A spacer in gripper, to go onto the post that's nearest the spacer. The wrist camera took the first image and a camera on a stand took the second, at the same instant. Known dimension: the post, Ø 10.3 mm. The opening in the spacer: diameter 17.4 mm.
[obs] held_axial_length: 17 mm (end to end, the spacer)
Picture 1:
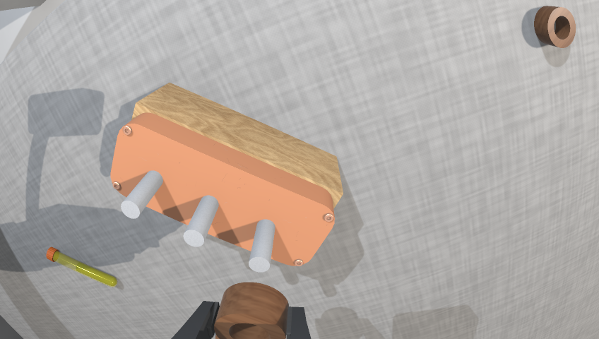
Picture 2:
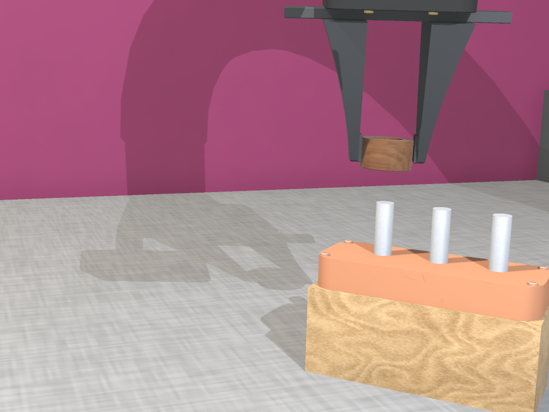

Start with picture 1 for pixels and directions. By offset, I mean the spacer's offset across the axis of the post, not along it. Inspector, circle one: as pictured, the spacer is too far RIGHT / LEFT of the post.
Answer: Right

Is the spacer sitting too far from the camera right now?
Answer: Yes

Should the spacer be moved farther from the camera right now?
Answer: No
